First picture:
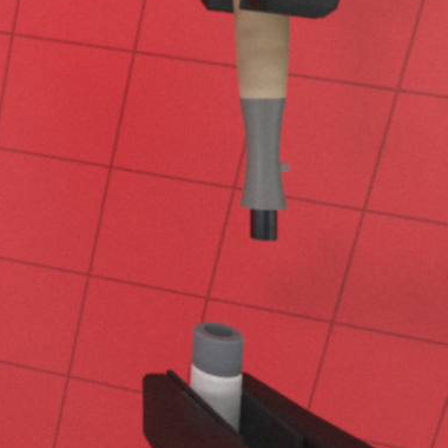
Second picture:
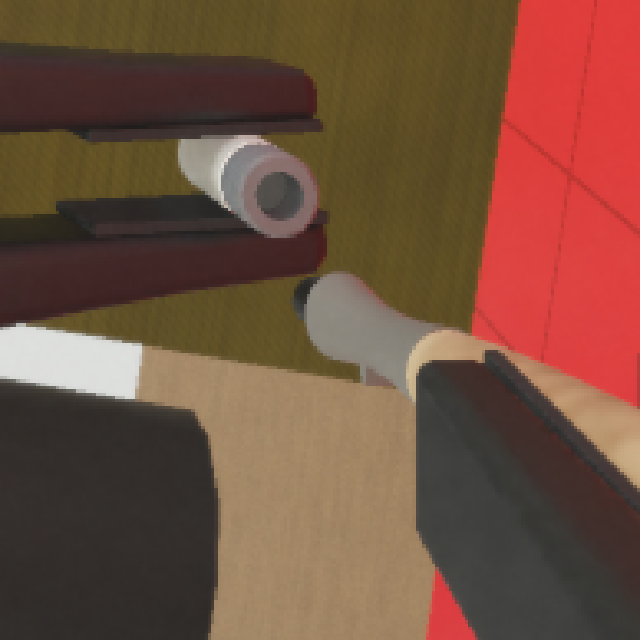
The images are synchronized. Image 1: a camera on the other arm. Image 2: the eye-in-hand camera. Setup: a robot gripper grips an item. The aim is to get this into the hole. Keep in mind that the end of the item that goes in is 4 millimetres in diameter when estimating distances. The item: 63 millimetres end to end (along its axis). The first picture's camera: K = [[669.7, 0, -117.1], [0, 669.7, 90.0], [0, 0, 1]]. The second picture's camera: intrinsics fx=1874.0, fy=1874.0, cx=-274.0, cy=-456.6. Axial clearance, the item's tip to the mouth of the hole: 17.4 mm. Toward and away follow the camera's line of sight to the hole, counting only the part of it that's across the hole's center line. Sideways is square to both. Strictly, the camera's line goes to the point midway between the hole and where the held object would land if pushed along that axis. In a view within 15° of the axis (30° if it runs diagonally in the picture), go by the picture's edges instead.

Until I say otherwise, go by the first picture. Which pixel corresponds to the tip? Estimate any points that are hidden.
(263, 238)

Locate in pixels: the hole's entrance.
(218, 330)

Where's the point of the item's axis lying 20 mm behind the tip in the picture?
(262, 118)

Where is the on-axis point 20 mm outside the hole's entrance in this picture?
(223, 218)

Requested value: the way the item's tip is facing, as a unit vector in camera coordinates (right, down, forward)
[0.01, 1.00, 0.01]

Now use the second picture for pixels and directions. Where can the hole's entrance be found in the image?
(279, 196)

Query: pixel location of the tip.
(313, 300)

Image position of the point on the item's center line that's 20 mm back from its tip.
(425, 363)

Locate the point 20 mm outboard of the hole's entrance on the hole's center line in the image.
(351, 241)

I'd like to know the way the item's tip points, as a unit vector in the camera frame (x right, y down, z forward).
[-0.12, 0.15, 0.98]

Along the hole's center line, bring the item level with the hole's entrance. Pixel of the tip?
(254, 254)

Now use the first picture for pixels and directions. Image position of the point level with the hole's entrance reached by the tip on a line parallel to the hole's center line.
(257, 338)

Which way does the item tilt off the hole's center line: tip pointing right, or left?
right

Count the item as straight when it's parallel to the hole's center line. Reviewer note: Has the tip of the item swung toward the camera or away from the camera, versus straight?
The tip has swung 5° toward the camera.

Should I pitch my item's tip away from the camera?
Yes.
